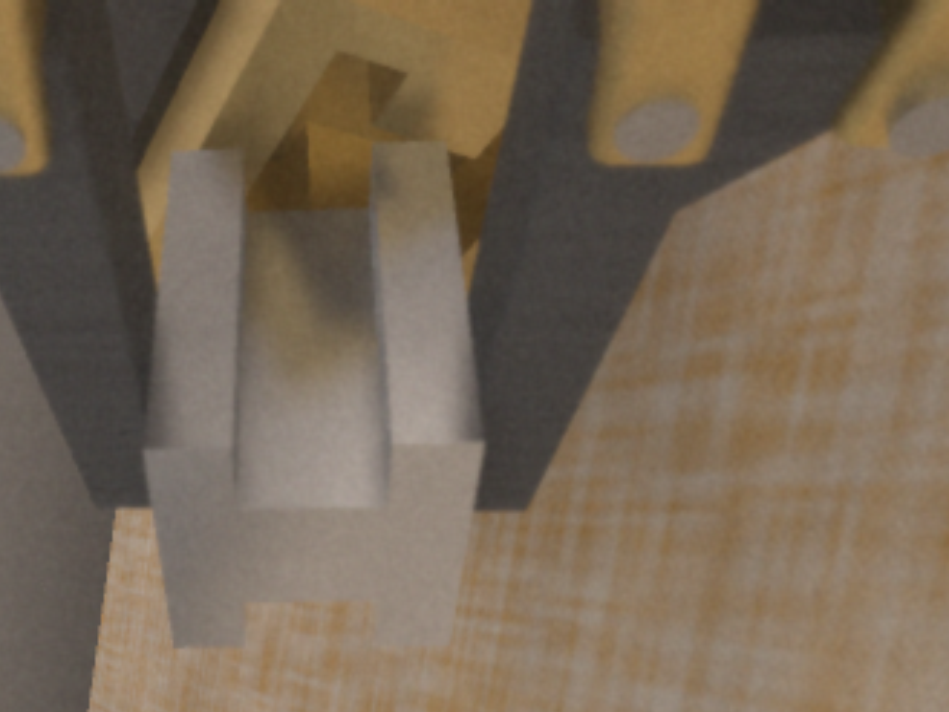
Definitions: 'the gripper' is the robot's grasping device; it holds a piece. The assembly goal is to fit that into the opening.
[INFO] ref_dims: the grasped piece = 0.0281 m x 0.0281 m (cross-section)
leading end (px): [307, 262]
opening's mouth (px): [390, 185]
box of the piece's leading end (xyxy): [174, 142, 444, 363]
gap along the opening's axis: 7 mm
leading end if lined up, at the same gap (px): [394, 235]
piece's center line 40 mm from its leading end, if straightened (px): [321, 593]
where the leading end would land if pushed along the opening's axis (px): [305, 214]
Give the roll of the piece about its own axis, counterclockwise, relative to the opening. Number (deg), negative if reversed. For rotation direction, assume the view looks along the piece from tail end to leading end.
26
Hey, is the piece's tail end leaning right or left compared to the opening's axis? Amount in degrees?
0°
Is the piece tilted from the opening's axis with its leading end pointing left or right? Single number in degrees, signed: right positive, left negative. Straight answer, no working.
0
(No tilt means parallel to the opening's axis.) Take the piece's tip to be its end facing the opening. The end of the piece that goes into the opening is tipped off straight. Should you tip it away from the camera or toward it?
toward
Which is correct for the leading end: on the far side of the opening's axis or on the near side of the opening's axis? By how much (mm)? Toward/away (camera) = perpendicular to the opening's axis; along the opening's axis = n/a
far side, 3 mm
